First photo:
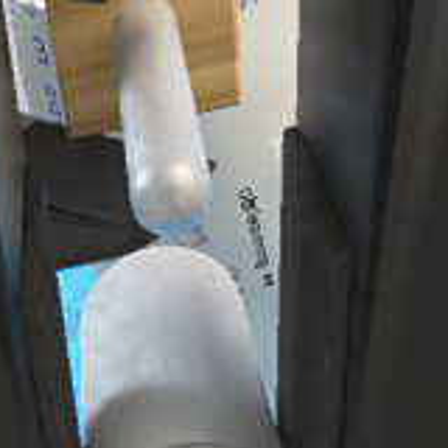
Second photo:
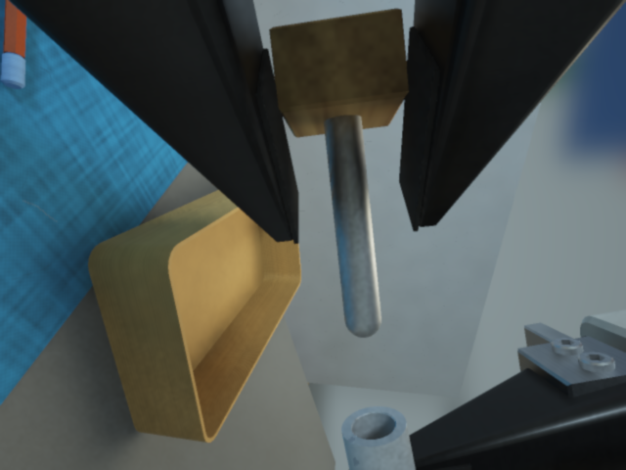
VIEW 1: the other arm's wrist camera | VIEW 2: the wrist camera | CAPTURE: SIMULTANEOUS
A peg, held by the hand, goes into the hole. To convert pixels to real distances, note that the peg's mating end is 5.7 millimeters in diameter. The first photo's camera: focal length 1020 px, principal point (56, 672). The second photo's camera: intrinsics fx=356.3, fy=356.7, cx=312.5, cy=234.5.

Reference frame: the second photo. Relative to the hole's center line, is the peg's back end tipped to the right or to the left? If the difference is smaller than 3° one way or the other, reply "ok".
right
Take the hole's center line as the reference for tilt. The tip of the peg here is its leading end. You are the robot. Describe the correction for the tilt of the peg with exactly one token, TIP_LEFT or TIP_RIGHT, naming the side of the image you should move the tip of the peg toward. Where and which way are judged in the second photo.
TIP_RIGHT
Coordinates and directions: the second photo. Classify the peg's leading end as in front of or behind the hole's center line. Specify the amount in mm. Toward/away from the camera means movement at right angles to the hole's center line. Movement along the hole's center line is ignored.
behind, 1.9 mm
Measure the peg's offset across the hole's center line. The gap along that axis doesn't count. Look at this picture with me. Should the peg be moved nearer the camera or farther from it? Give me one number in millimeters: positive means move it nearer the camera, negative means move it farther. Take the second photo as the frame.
+1.9 mm
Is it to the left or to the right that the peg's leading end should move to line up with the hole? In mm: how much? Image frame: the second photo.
left, 1.3 mm
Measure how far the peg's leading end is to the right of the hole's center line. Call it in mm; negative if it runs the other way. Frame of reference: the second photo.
+1.3
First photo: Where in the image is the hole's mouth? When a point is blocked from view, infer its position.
(161, 327)
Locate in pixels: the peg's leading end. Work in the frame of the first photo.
(174, 212)
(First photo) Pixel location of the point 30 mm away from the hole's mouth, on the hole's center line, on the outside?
(137, 148)
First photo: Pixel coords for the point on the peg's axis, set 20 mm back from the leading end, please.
(154, 90)
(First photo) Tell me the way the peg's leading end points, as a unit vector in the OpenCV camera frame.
[0.01, 0.78, -0.63]
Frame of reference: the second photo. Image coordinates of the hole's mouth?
(373, 424)
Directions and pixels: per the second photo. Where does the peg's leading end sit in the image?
(364, 336)
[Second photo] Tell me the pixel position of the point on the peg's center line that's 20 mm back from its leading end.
(351, 207)
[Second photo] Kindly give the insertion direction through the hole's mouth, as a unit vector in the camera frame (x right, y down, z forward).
[0.20, 0.98, 0.06]
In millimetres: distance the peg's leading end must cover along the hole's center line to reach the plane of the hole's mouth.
13.0 mm
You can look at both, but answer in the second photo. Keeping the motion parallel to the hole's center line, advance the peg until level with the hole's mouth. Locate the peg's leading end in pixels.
(380, 416)
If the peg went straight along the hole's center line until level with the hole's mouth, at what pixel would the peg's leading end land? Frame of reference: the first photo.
(190, 301)
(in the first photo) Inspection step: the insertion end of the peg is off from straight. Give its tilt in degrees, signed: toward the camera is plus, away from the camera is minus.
-5°
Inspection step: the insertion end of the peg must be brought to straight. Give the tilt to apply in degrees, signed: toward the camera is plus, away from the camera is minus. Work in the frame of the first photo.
5°
